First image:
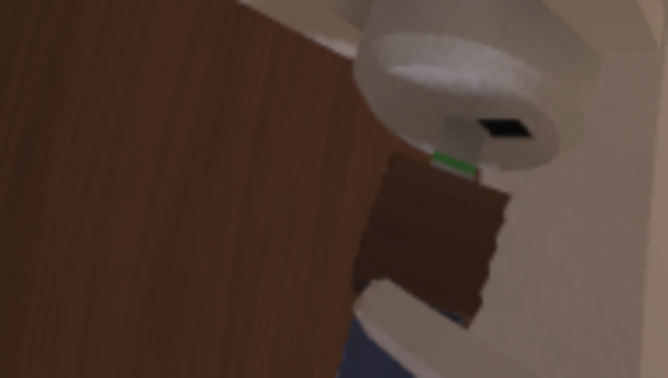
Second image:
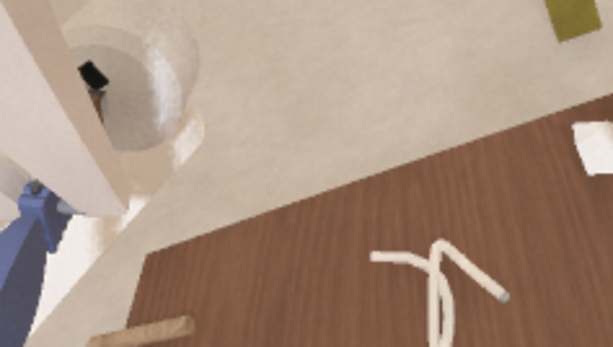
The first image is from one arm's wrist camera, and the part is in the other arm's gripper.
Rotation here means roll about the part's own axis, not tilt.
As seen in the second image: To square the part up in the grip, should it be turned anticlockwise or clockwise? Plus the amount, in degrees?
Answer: Anticlockwise, 13°
